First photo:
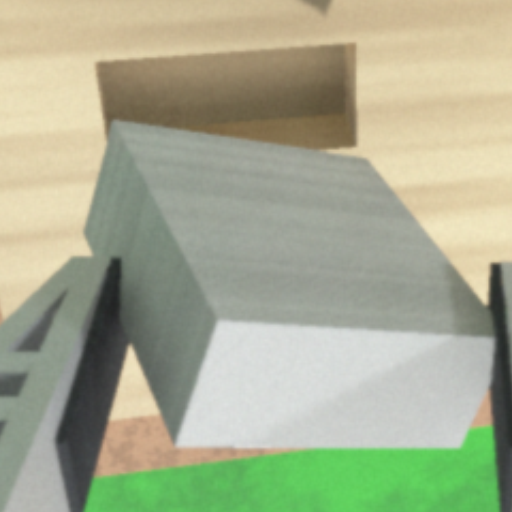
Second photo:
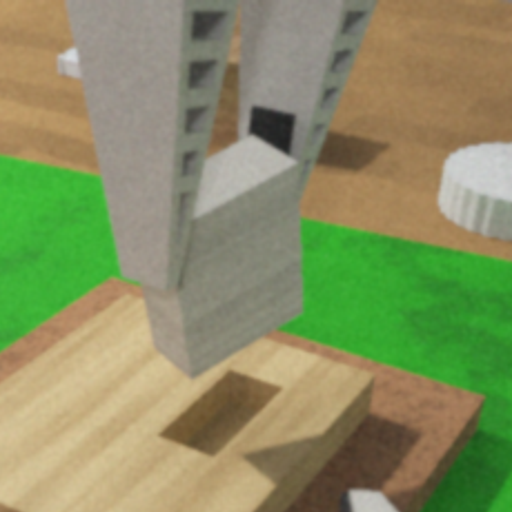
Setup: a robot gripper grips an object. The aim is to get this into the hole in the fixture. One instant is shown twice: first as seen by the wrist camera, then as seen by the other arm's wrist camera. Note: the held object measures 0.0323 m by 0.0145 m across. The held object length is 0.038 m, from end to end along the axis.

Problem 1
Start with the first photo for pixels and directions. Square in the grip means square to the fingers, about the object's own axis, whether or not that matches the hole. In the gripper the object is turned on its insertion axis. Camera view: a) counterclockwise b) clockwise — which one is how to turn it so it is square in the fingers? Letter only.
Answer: a
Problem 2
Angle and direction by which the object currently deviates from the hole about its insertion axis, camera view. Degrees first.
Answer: 21.1° clockwise
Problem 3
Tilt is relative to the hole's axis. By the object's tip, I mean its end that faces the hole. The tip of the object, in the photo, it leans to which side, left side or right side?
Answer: left
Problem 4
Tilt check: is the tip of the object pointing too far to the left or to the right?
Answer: left
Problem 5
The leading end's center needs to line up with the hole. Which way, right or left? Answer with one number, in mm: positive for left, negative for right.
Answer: -2.3
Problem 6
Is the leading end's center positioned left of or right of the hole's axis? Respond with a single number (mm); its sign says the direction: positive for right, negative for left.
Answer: -2.3
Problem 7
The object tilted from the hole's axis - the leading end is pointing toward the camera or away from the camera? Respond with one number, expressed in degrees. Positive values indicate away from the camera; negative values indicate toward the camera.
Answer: -1.2
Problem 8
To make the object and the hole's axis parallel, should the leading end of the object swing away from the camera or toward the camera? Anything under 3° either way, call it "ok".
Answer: ok
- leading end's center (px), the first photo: (229, 193)
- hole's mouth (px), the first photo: (231, 106)
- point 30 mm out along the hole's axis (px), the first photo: (257, 232)
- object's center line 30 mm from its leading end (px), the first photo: (320, 341)
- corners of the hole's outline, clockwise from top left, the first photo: (94, 61), (356, 42), (357, 147), (110, 169)
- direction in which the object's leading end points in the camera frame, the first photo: [-0.41, -0.57, 0.71]
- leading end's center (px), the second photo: (229, 330)
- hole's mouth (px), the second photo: (222, 410)
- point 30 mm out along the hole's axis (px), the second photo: (224, 299)
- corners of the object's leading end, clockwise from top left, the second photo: (153, 348), (263, 283), (303, 312), (192, 380)
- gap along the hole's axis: 21.1 mm
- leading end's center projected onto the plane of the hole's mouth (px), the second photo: (227, 406)
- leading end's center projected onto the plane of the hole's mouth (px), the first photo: (214, 108)
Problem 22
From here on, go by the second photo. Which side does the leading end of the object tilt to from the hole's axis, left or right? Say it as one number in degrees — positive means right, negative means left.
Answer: 6.2
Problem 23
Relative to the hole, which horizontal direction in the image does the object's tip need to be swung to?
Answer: Left
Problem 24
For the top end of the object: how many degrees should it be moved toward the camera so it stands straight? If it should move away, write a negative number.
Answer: -10.8°
